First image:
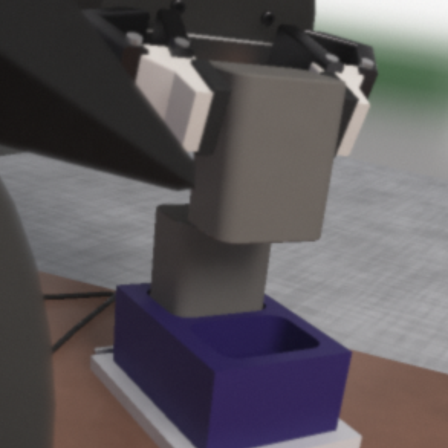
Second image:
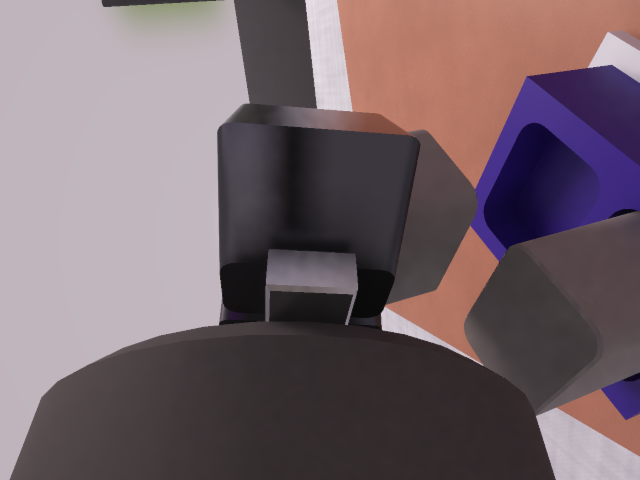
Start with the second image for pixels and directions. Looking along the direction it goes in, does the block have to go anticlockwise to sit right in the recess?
Yes

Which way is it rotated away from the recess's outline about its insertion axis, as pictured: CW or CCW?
CW

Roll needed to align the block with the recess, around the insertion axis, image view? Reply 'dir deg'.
ccw 2

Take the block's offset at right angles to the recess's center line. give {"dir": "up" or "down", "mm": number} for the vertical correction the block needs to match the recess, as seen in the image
{"dir": "down", "mm": 3.8}

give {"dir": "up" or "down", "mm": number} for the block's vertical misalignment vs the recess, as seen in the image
{"dir": "up", "mm": 3.8}

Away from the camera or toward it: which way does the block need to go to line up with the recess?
away

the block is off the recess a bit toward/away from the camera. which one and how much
toward, 5.0 mm
